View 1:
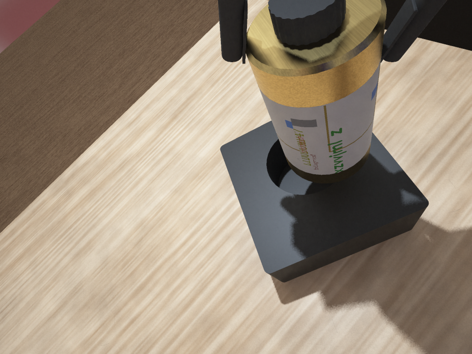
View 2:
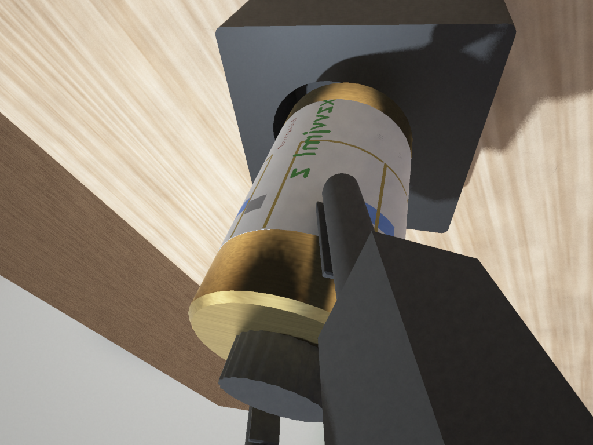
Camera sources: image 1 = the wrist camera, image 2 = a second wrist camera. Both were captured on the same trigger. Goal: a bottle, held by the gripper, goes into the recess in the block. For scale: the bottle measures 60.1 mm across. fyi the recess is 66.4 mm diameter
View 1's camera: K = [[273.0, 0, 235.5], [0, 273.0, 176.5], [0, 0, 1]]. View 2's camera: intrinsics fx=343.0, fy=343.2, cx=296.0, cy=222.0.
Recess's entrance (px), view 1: (304,159)
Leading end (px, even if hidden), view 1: (325,148)
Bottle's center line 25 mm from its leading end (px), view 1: (323,129)
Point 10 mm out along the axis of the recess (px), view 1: (302,153)
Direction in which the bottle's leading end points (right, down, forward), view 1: [0.34, 0.44, 0.83]
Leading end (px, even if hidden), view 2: (346,141)
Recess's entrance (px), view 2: (329,138)
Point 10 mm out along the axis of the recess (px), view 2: (325,149)
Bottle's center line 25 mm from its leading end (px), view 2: (337,175)
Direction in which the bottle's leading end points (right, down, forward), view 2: [0.26, -0.72, 0.64]
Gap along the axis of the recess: 23.1 mm
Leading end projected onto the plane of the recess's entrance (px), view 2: (353,116)
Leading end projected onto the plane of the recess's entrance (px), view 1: (327,163)
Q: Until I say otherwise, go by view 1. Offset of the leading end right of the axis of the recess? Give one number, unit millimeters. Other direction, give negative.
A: 18.0
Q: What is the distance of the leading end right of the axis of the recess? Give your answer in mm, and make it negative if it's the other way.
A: 18.0
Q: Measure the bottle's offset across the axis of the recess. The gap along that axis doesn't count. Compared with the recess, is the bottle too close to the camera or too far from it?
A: Too close
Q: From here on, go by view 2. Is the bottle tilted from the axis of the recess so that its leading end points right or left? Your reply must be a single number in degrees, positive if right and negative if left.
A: 0
